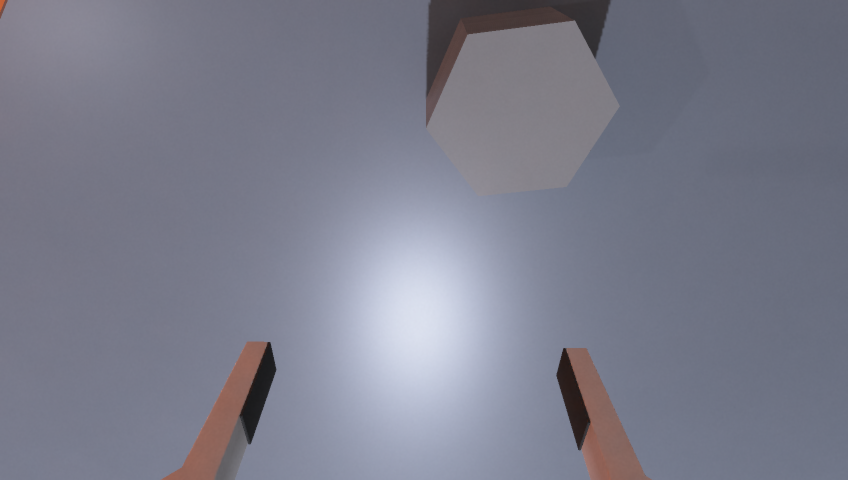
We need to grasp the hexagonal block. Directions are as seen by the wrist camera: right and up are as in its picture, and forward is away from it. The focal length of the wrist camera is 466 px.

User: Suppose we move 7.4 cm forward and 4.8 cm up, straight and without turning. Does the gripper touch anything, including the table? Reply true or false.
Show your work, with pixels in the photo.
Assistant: Path of the gripper's tip: [417, 358] to [420, 204]
Height above the table: 14.3 cm to 5.5 cm
Nothing is in the way.
Answer: false

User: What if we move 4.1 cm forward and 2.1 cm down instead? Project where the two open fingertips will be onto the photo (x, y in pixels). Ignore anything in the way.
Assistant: [309, 387] and [527, 391]

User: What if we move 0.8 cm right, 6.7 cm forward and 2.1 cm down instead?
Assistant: [344, 365] and [531, 369]

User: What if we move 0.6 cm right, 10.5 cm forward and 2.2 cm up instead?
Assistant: [352, 259] and [509, 263]

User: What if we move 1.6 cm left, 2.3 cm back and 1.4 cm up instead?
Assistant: [170, 319] and [518, 326]

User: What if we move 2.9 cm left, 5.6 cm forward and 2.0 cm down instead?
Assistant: [247, 371] and [446, 375]

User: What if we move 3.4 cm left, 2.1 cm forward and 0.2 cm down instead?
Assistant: [189, 344] and [436, 349]

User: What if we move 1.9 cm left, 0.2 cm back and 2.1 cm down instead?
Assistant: [200, 437] and [491, 442]

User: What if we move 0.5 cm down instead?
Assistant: [273, 375] and [559, 381]
